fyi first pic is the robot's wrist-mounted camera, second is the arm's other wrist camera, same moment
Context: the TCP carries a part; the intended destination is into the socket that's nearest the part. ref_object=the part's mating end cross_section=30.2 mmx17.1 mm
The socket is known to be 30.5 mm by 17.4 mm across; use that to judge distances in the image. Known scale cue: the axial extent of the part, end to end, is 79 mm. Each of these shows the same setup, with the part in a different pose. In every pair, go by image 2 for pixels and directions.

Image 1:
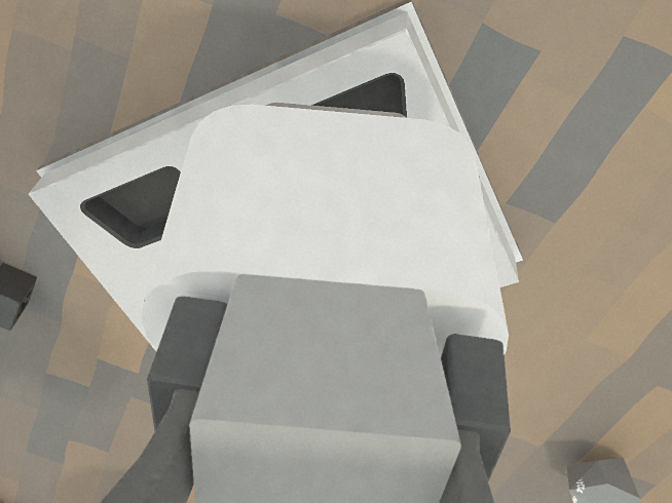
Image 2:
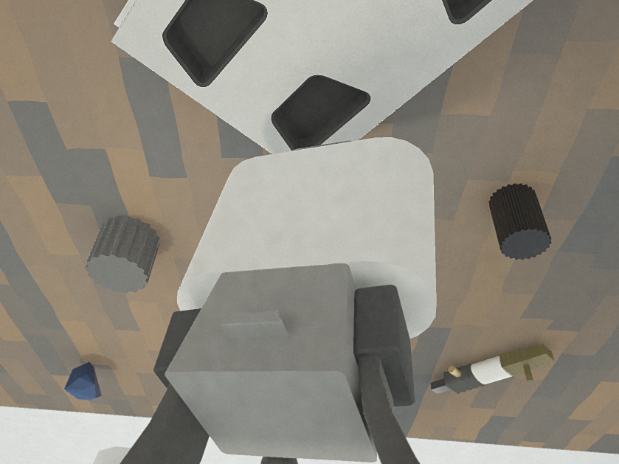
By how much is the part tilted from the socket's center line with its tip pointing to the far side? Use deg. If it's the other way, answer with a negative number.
+5

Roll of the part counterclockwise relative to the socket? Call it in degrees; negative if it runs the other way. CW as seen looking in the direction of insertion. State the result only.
-32

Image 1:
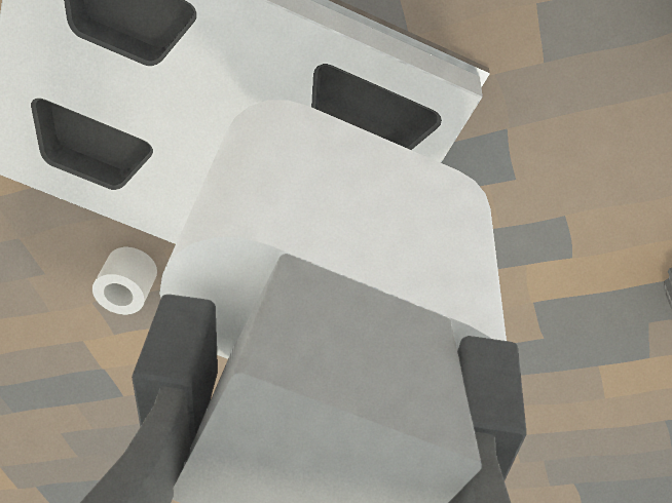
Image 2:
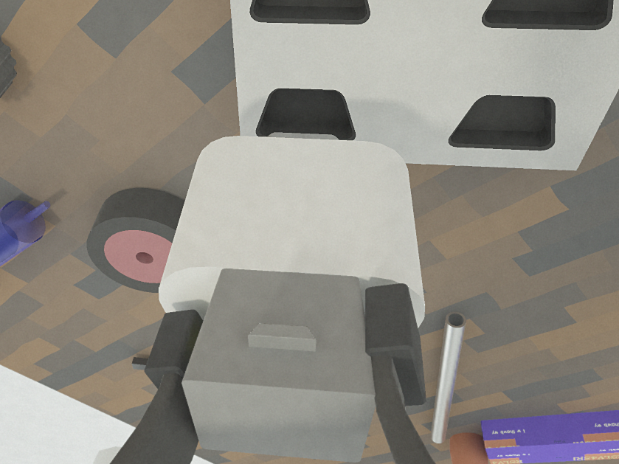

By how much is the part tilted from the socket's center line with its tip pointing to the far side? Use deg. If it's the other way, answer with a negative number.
0

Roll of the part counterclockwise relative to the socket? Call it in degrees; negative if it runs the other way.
0

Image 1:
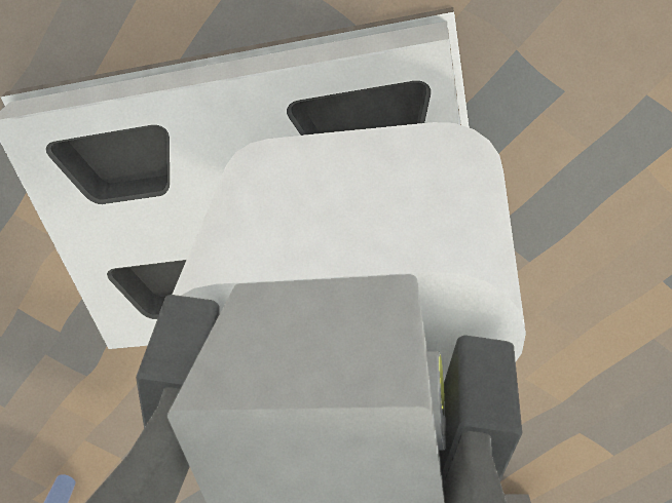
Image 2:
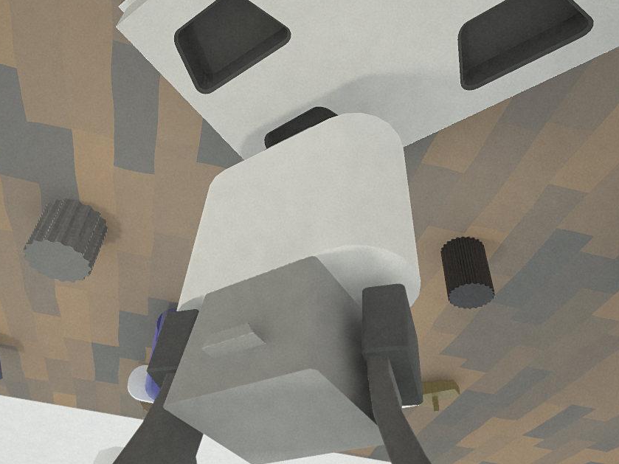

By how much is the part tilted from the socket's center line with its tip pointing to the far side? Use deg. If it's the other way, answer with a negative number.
+2

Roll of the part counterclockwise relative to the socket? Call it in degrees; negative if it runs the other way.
-3

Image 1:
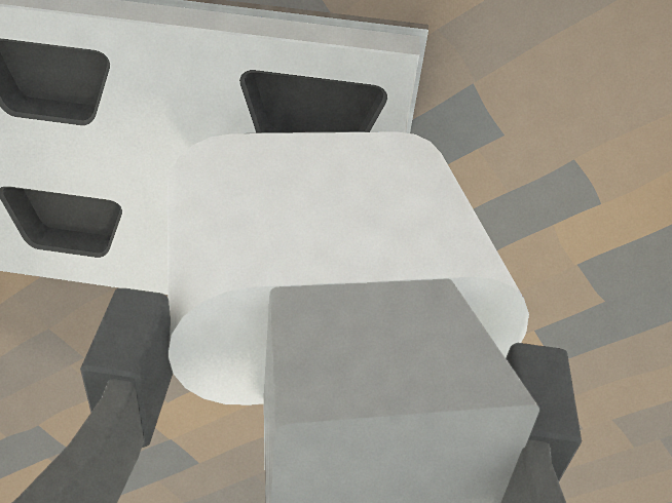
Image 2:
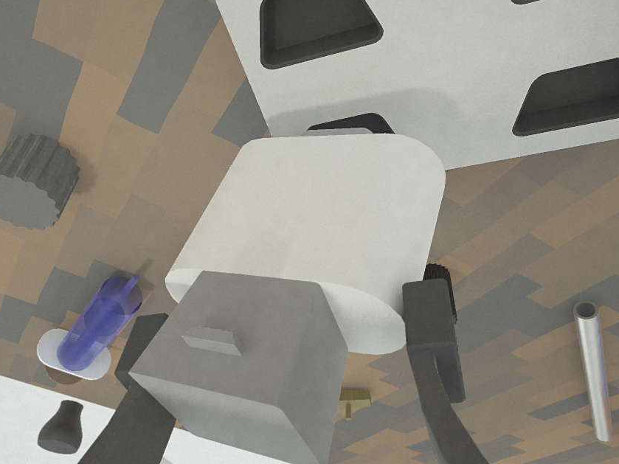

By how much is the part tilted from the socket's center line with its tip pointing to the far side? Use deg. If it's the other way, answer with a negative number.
-3

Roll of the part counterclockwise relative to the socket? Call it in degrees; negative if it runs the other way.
0

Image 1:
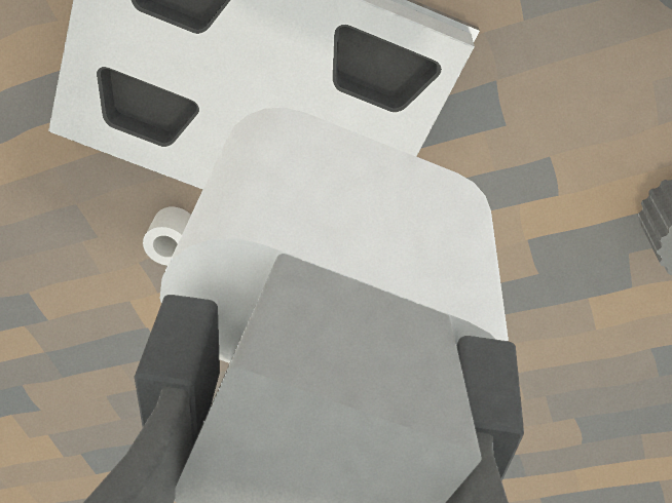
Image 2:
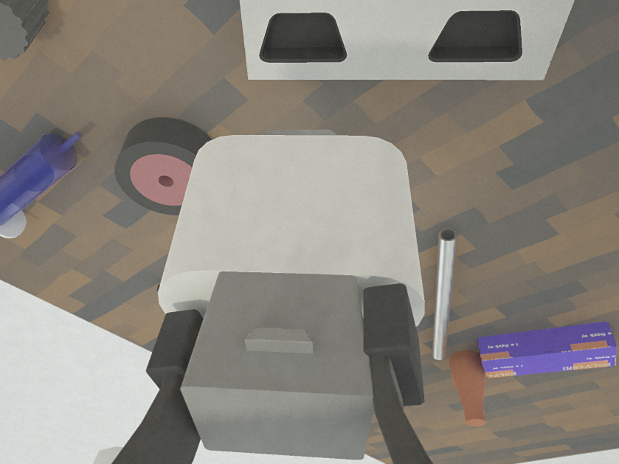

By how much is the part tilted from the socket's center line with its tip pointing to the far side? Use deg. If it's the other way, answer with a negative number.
+2

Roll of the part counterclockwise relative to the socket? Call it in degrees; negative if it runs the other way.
0

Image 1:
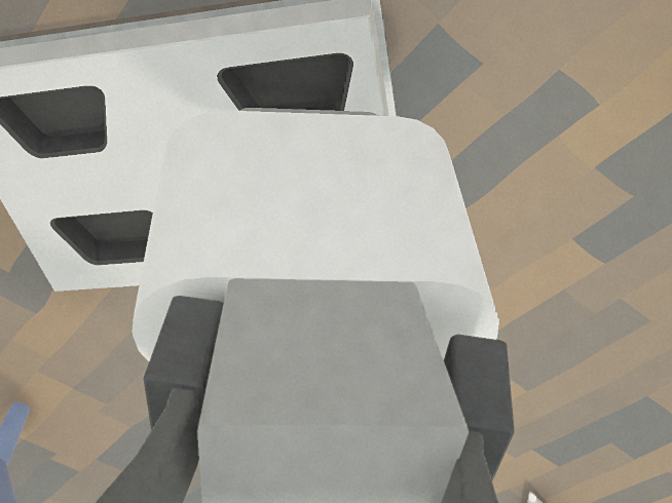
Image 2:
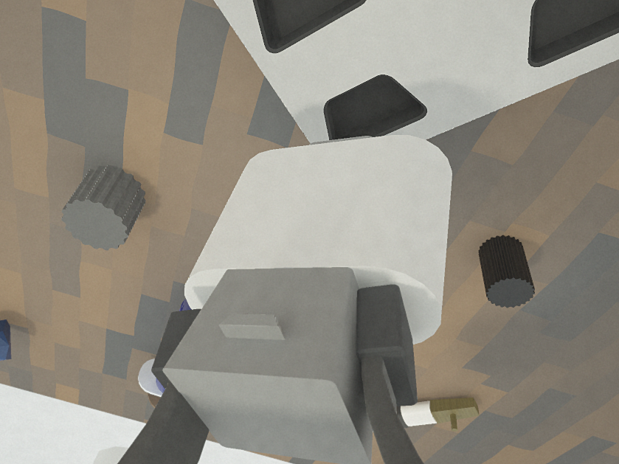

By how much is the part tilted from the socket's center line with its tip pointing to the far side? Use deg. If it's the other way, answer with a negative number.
-2

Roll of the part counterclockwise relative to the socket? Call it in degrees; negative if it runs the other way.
-15
